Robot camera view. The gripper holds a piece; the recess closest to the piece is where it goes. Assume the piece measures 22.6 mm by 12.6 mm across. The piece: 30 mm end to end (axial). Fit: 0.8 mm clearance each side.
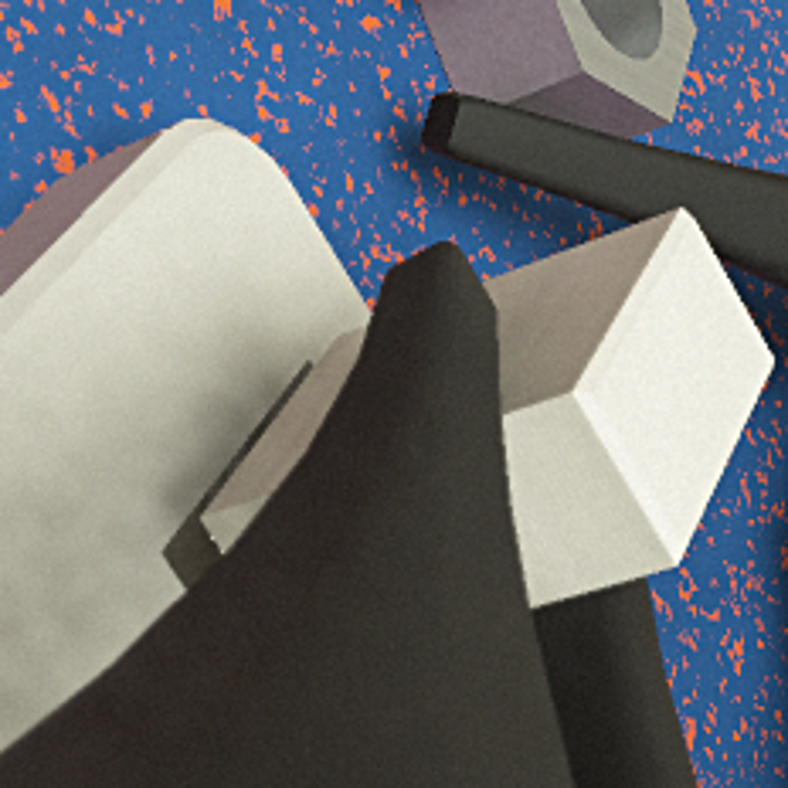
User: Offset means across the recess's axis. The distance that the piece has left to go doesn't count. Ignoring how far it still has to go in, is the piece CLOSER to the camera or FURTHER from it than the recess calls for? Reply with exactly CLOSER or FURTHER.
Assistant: CLOSER

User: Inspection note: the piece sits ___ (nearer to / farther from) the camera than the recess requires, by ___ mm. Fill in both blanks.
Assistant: Nearer to, 2.1 mm

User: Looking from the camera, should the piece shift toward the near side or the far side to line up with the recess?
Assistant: Far side

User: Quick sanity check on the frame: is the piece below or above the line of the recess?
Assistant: Above

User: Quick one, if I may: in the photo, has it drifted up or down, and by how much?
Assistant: Up, 1.7 mm
